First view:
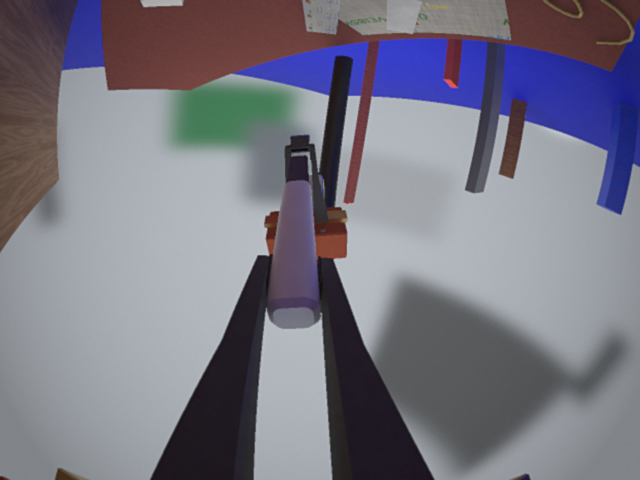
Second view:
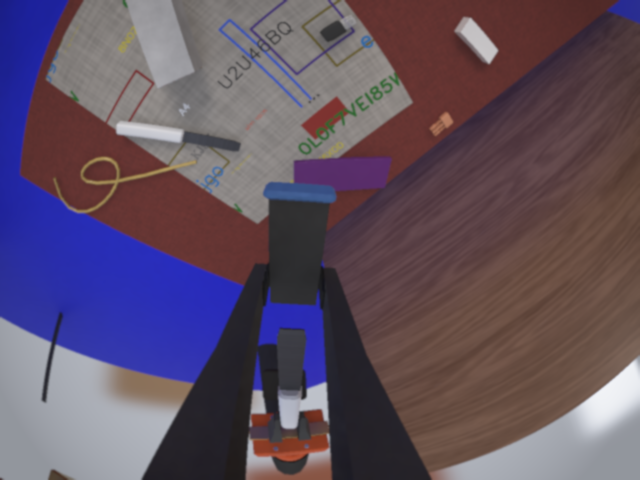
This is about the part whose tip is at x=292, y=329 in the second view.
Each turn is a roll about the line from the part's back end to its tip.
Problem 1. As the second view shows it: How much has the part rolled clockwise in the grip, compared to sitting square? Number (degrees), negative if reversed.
+7.5
